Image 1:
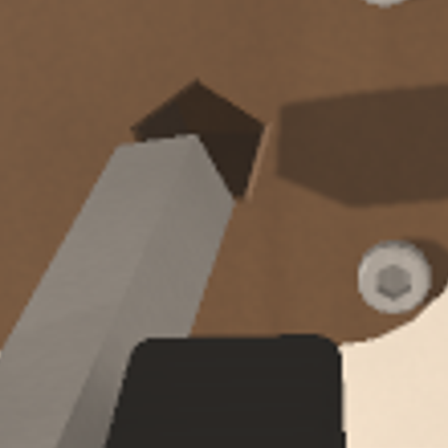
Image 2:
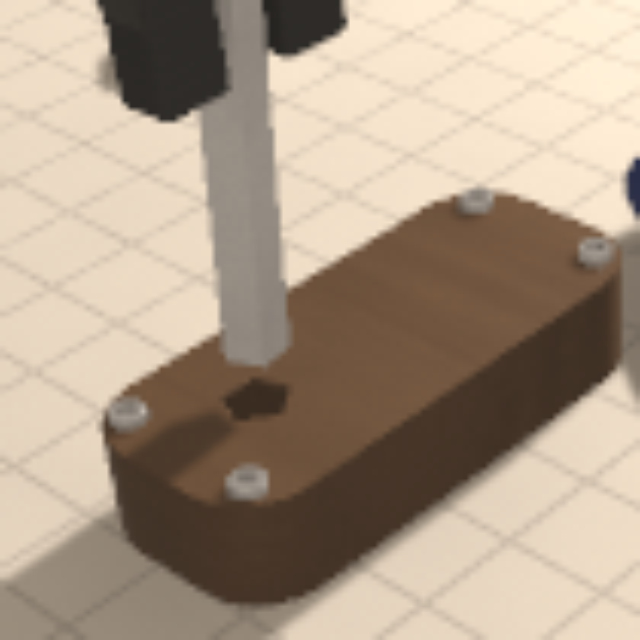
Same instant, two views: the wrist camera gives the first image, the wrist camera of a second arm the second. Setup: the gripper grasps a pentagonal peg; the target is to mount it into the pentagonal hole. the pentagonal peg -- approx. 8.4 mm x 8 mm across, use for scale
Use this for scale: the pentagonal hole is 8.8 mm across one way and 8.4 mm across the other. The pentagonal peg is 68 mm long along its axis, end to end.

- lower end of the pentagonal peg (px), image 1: (168, 191)
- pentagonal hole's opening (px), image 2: (255, 398)
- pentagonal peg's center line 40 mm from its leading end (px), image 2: (227, 61)
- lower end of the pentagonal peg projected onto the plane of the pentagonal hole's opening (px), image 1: (179, 157)
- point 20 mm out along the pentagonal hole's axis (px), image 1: (166, 259)
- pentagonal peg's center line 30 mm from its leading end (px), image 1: (88, 366)
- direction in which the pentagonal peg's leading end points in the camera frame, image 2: [0.00, 0.75, 0.66]
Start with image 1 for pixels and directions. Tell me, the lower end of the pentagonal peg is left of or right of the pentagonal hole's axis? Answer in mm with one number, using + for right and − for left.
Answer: -1.3
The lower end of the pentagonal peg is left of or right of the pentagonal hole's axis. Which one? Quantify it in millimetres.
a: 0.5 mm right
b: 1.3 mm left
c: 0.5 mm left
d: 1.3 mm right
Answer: b
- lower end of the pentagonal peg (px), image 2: (254, 348)
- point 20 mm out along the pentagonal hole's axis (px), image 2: (235, 265)
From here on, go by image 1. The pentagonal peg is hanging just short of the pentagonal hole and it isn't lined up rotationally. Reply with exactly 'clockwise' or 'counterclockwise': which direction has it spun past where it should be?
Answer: clockwise
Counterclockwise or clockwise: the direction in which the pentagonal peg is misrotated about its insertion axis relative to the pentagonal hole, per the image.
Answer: clockwise
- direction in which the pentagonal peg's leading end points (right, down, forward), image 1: [0.02, -0.27, 0.96]
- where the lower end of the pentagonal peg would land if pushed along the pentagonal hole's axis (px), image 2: (261, 391)
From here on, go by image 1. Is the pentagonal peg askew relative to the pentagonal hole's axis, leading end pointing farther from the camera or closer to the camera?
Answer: farther
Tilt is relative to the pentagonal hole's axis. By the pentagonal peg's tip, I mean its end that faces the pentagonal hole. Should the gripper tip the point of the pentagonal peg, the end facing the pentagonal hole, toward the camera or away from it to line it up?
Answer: Toward the camera
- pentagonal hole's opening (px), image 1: (202, 148)
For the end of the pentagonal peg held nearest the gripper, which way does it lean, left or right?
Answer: left
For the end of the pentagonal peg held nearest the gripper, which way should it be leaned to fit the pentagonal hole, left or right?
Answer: right
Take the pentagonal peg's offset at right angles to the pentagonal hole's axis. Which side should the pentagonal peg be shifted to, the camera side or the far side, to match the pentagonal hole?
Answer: The camera side, 1.2 mm.
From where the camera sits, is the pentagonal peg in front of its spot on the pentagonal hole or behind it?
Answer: behind
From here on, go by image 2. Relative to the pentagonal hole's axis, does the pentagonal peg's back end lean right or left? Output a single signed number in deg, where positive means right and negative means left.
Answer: 2
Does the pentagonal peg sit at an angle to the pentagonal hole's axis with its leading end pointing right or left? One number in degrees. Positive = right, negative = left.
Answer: -2
